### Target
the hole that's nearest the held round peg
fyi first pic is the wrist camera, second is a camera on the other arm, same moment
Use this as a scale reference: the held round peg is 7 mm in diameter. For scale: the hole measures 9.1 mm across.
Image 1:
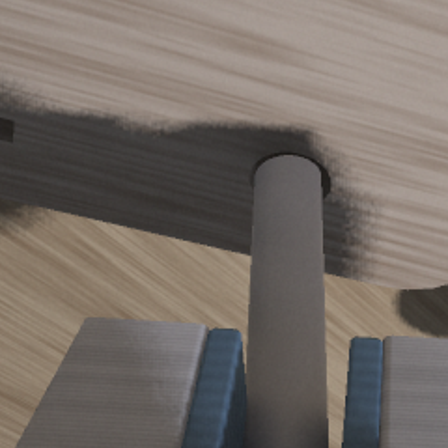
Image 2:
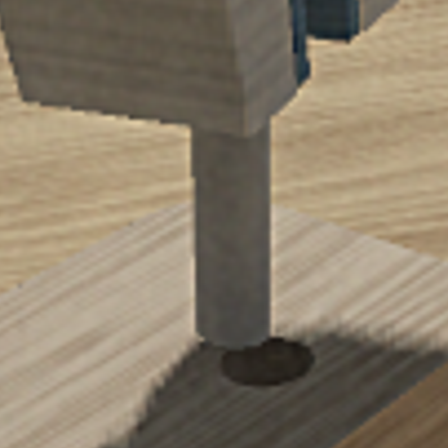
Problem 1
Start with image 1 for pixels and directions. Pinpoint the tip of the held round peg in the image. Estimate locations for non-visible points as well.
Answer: (288, 172)
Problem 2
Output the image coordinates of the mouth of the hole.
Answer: (290, 181)
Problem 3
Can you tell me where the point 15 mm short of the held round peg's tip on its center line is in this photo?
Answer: (287, 292)
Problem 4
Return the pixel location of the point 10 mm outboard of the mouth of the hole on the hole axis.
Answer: (278, 252)
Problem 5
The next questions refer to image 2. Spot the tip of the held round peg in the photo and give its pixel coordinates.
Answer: (233, 338)
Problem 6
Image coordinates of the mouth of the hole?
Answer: (266, 361)
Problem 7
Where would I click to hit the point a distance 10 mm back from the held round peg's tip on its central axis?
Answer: (231, 237)
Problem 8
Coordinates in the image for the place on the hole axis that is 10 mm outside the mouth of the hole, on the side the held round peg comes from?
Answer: (256, 266)
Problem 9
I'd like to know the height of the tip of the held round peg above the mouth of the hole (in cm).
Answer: 0.2
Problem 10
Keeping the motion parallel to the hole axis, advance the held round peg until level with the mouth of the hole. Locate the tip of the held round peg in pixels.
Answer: (235, 355)
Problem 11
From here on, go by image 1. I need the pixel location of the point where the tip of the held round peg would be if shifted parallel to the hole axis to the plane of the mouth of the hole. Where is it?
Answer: (290, 160)
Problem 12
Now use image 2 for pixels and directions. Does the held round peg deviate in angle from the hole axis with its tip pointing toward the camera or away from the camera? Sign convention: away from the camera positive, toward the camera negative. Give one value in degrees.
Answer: -4
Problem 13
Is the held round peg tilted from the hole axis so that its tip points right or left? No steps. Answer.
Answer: left
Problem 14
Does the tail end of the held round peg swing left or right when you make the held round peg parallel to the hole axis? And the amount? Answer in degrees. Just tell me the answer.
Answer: 6° left
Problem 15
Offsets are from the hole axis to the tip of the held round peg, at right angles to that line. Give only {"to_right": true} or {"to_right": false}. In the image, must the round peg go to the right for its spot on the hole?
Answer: {"to_right": true}
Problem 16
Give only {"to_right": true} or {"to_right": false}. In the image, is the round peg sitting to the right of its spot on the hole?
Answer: {"to_right": false}
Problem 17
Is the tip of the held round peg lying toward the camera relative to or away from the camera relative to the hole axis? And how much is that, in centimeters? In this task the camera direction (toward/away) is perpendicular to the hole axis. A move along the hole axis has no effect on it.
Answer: 0.2 cm away
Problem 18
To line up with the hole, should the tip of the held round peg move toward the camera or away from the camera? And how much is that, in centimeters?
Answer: 0.2 cm toward
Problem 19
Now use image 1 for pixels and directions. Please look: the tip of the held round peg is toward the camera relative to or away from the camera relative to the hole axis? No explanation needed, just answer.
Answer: toward
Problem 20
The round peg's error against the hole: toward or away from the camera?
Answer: Toward
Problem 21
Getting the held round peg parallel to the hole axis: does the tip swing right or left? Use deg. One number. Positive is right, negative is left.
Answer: 7
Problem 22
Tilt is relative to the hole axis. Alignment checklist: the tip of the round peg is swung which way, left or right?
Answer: left
